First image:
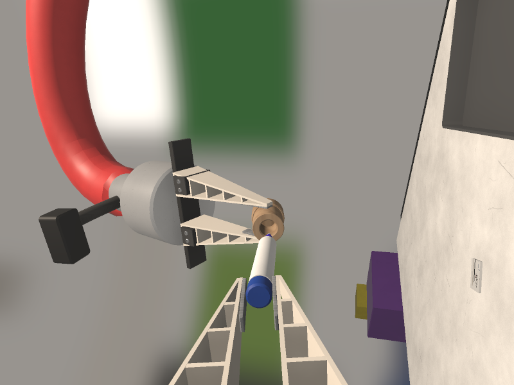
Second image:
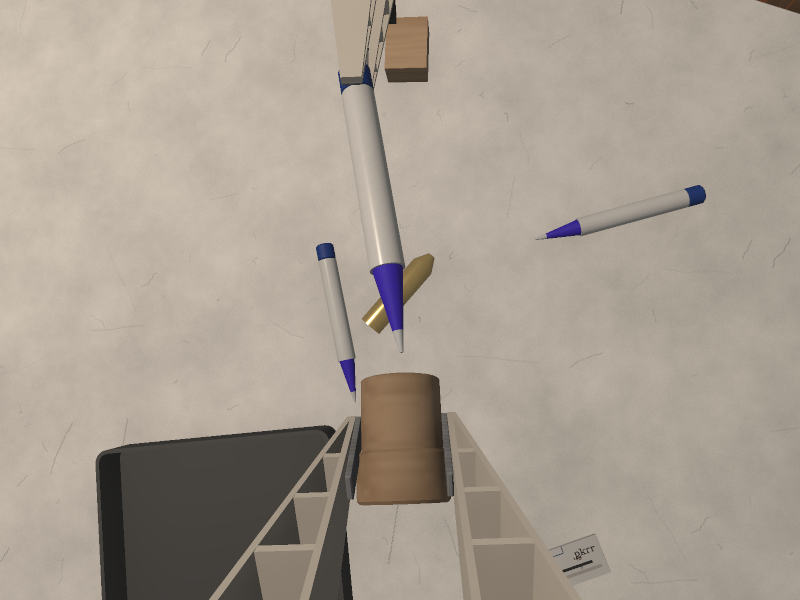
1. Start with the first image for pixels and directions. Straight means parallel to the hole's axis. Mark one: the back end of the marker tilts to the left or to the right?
left
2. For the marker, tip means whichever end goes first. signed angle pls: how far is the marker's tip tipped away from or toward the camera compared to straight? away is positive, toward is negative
+7°
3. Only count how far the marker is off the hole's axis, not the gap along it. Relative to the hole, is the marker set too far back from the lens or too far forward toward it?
Too far back from the lens, 1 mm.
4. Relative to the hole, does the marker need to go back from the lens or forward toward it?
Forward toward the lens, 1 mm.
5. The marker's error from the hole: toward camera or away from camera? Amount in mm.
Away from camera, 1 mm.
